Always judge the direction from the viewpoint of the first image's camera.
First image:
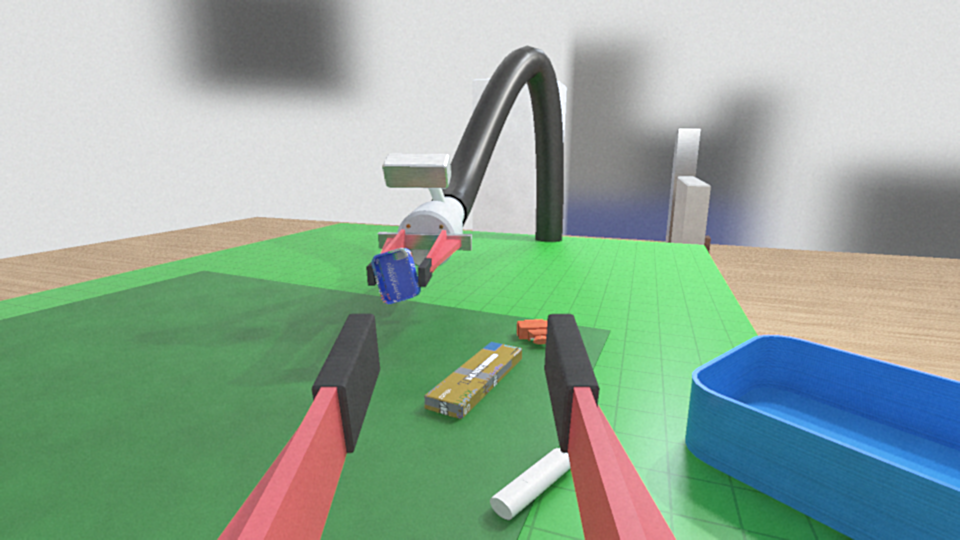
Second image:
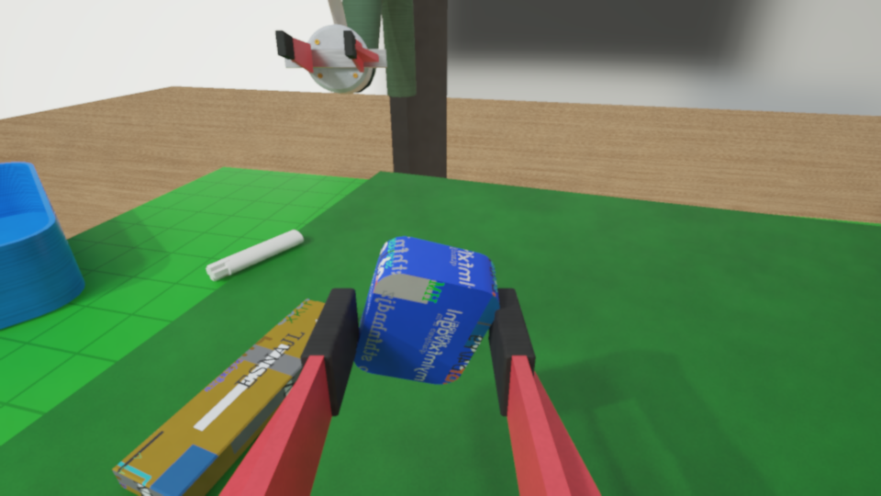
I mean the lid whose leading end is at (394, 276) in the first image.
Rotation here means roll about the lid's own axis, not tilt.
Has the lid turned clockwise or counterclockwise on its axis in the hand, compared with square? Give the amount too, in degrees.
Counterclockwise, 17°

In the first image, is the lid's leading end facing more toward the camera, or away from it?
Toward

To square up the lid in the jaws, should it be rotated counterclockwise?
No
